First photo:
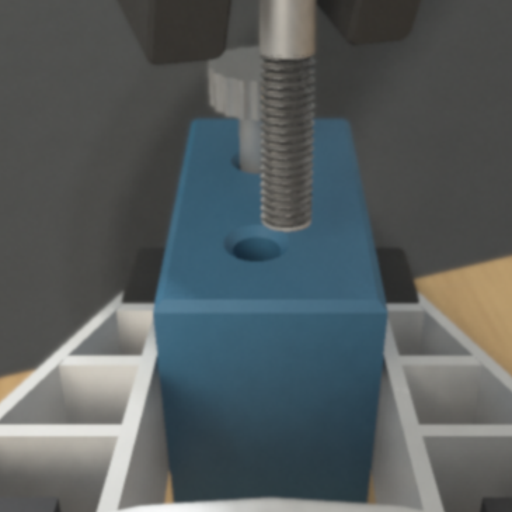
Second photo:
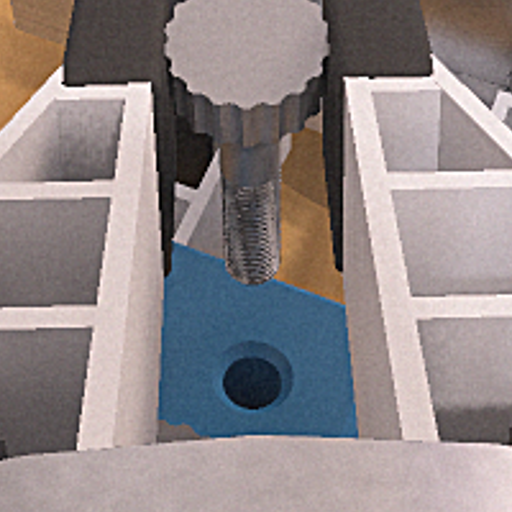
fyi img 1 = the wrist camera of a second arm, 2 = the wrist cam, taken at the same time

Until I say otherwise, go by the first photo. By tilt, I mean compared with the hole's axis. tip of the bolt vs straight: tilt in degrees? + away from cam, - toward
-7°
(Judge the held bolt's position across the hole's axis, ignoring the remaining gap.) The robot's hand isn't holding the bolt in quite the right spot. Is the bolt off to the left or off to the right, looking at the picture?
It's off to the right.
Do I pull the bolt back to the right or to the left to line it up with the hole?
left
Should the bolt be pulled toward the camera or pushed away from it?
pushed
